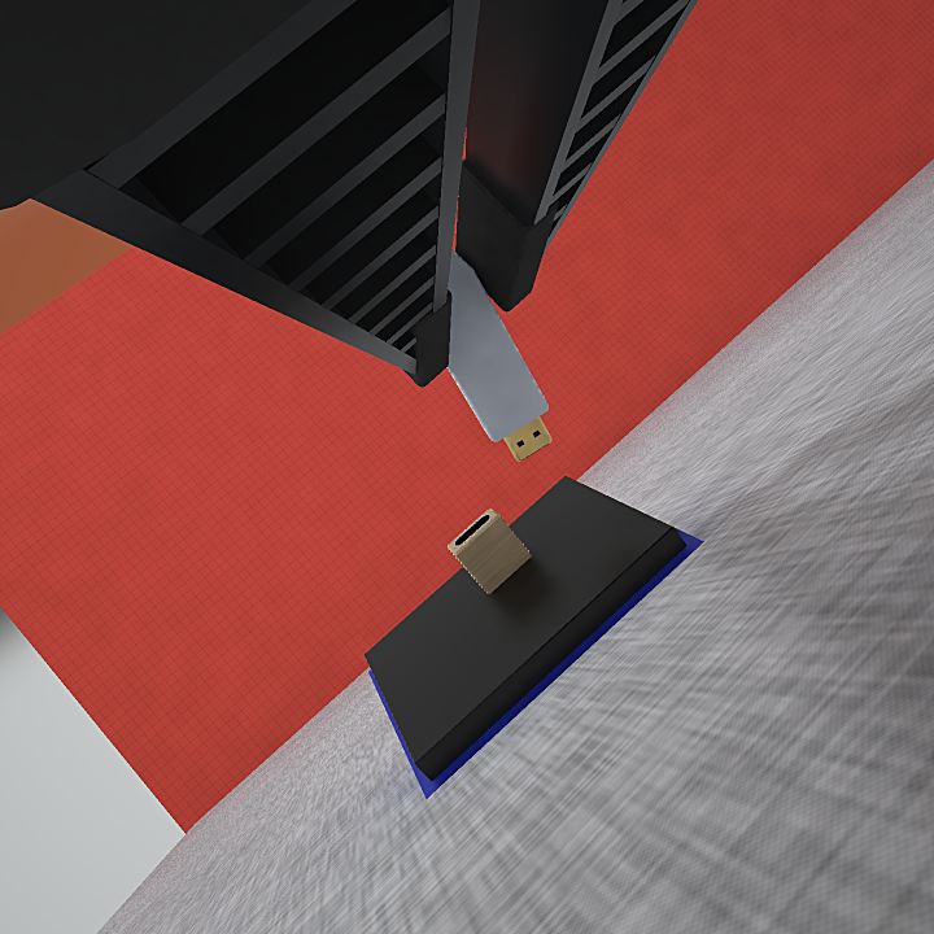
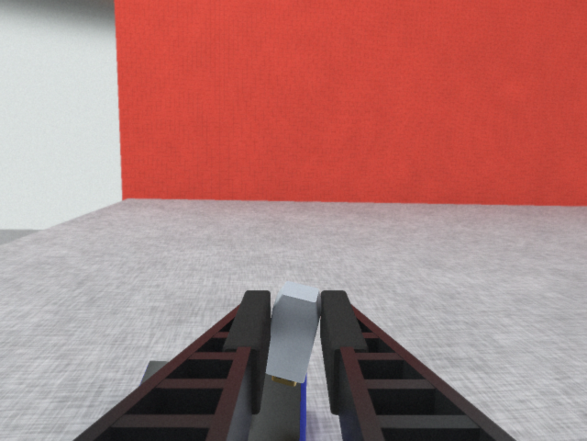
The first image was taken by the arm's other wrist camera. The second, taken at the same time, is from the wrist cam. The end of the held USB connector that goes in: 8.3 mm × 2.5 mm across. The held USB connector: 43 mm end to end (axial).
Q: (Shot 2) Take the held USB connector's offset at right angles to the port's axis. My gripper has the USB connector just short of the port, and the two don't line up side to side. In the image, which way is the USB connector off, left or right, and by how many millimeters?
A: Right, 18.7 mm
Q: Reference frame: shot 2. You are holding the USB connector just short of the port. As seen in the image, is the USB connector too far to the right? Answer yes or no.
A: Yes
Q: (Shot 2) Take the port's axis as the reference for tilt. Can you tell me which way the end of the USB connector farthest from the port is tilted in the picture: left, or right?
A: Right
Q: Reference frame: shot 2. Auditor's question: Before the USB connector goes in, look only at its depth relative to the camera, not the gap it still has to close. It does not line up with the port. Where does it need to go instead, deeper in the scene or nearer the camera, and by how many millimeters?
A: Deeper in the scene, 5.7 mm
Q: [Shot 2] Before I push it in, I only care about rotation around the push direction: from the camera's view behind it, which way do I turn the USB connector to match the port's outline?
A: Counterclockwise
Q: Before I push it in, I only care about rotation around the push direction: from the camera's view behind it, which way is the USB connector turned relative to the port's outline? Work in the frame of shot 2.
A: Clockwise
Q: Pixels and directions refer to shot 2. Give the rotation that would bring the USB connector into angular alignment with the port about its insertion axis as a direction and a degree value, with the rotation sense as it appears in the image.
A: anticlockwise 10 deg
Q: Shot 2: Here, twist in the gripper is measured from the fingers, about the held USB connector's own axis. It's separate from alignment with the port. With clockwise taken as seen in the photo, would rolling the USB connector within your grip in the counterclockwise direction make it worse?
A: No
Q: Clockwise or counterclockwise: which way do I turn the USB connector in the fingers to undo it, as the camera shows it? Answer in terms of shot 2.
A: counterclockwise
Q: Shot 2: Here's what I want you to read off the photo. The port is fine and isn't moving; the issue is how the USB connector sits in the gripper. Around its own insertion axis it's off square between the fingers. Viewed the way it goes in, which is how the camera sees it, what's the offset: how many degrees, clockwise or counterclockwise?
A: 12 degrees clockwise
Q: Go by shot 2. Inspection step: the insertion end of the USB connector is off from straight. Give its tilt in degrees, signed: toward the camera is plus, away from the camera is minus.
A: -4°
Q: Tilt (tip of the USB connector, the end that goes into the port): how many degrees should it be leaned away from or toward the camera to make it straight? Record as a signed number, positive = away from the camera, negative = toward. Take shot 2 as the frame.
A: -4°
